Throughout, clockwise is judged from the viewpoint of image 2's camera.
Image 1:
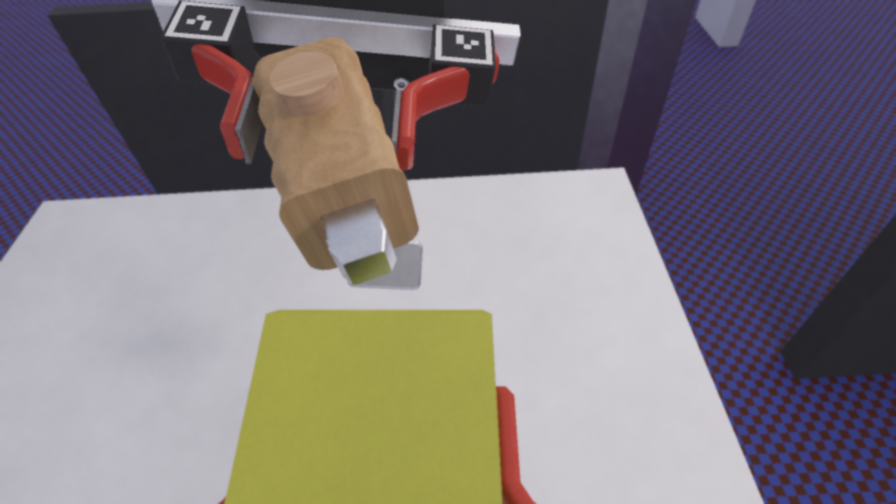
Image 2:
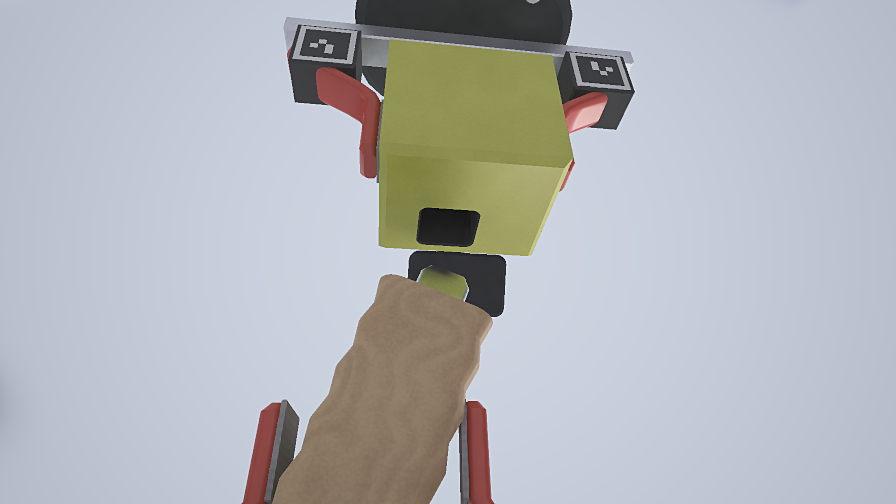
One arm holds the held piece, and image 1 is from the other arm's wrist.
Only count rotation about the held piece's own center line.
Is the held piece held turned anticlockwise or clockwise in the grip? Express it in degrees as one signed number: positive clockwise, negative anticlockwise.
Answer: 12
